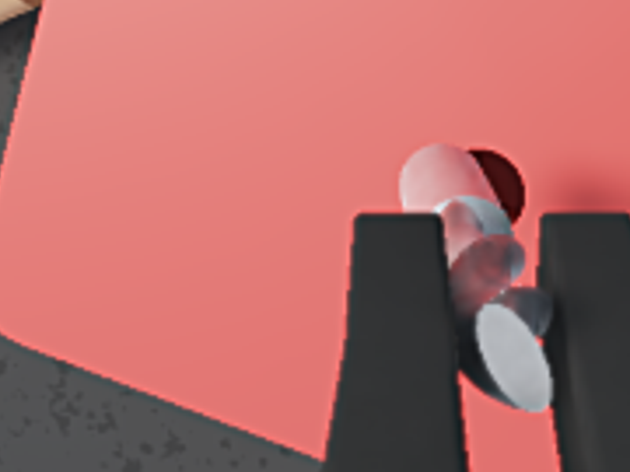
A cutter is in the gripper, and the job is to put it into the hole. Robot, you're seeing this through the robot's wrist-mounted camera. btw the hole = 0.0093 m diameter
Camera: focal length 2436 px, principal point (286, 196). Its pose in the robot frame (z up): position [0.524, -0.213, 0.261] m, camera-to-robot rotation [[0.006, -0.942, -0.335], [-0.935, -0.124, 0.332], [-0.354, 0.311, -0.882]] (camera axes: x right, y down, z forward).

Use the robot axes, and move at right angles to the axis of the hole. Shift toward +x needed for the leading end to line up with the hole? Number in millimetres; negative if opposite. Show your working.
Move to the right ≈ 0.0 mm, along [0.06, -1.00, -0.05]
Move toward the bottom of the picture ≈ 3.4 mm, along [-0.98, -0.07, 0.16]
x: 0.0 × 0.06 + 3.4 × -0.98 = -3.3 mm
=> -3.3
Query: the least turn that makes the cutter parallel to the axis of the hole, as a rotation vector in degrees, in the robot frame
[-18, -2, 3]
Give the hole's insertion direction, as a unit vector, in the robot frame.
[-0.16, 0.04, -0.99]
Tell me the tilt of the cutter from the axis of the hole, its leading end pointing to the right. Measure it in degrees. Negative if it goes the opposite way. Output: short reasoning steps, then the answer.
Leading end at (441, 184)
50 mm back along its center line: (483, 284)
If it were straight, that would be at (271, 286)
The difference has a component of 202.6 px to the right
At about 12.88 px/mm, that's 202.6 / 12.88 = 15.7 mm
Its tail end leans asin(15.7 / 50) = 18° that way, so its leading end points to the left
=> -18
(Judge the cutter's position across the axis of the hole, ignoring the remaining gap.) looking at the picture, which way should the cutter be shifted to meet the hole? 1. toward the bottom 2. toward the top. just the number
1
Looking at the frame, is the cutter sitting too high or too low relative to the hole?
Too high
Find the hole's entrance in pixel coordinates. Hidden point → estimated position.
(480, 193)
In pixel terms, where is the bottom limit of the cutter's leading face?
(440, 217)
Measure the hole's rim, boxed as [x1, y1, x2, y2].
[436, 148, 525, 239]
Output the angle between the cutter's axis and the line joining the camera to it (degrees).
9
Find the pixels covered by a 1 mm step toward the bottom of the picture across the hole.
9.8
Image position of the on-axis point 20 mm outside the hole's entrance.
(428, 227)
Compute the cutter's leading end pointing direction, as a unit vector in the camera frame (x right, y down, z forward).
[0.00, -0.15, 0.99]
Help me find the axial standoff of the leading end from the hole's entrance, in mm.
15.7
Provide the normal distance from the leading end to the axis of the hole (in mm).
3.4
